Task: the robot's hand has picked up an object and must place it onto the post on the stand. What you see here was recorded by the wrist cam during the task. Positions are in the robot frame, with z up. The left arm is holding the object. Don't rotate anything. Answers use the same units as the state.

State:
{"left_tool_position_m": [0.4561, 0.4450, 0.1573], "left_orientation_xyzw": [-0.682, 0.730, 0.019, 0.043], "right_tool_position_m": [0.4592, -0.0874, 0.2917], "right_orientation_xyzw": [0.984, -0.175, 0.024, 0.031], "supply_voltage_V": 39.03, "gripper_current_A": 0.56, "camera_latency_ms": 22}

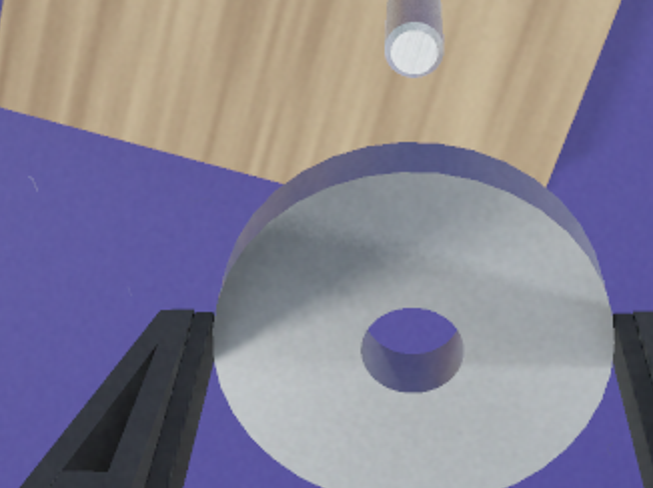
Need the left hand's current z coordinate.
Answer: 0.1573
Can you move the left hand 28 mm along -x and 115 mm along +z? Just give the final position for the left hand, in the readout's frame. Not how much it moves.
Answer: [0.4281, 0.4450, 0.2723]
